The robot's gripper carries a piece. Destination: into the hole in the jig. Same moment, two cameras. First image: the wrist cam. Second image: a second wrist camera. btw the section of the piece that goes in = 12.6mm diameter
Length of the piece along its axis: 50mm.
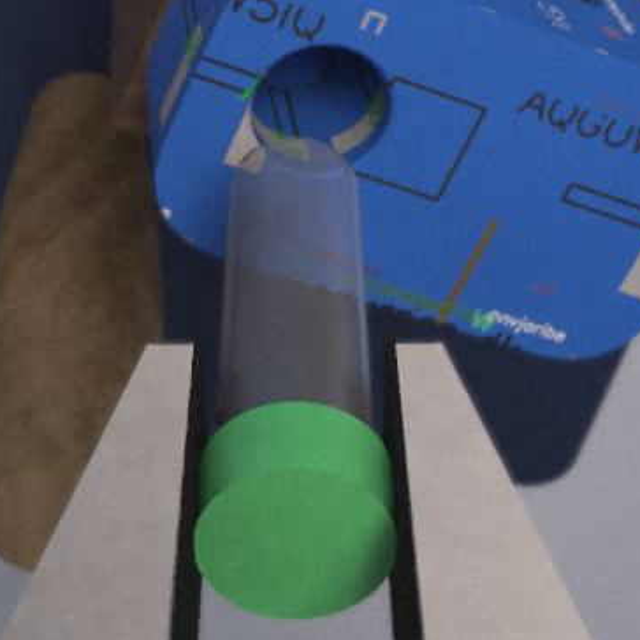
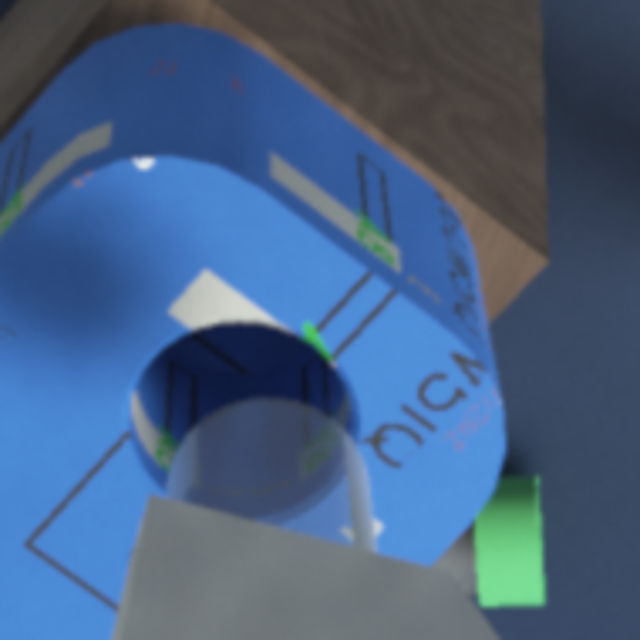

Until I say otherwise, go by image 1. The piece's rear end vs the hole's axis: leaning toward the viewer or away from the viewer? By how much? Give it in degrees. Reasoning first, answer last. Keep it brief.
If it were straight, the piece would be seen about 31° from end-on
It's seen about 32° from end-on
Its rear end leans 32 - 31 = 1° away from the viewer, so its tip points toward the viewer
=> away, 1°

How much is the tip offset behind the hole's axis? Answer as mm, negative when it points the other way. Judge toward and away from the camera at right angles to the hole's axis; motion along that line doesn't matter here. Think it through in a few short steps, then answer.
Image 1: tip at [293, 186], hole at [321, 112]
Image 2: tip at [268, 487], hole at [240, 425]
Let g be the gap along the axis, d the offset away from image 1's camera, and s the offset to the right in image 1
s ≈ -4.6 mm
In image 1 it looks 6.3 mm out along the axis: 0.48 g + 0.88 d + 0.02 s = 6.3
In image 2 it looks 1.7 mm across the axis (right is positive): -1.0 d - 0.05 s = 1.7
Solving: g = 16.0 mm, d = -1.5 mm
=> -1.5

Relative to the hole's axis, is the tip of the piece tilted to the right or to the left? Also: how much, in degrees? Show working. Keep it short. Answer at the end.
Tip at [293, 186]
30 mm back along its center line: [294, 378]
If it were straight, that would be at [335, 368]
The difference has a component of 41.9 px to the left
At about 12.01 px/mm, that's 41.9 / 12.01 = 3.5 mm
Its rear end leans asin(3.5 / 30) = 7° that way, so its tip points to the right
=> right, 7°

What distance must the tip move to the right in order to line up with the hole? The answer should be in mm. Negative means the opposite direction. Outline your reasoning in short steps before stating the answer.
Tip at [293, 186], hole at [321, 112]
Gap along the axis ≈ 16.0 mm
Pushed straight in, it lands at [276, 111]
Its miss has a component of 42.9 px to the left
Scale that way ≈ 9.35 px/mm
Offset = 42.9 / 9.35 = 4.6 mm
=> +4.6
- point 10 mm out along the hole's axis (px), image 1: [334, 158]
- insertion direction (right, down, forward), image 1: [-0.11, -0.50, 0.86]
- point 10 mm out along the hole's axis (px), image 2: [239, 500]
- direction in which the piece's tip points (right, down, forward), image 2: [0.01, -0.22, 0.97]
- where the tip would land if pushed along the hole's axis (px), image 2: [266, 366]

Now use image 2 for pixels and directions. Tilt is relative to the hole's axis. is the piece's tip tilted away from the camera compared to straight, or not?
yes

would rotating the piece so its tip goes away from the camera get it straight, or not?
no
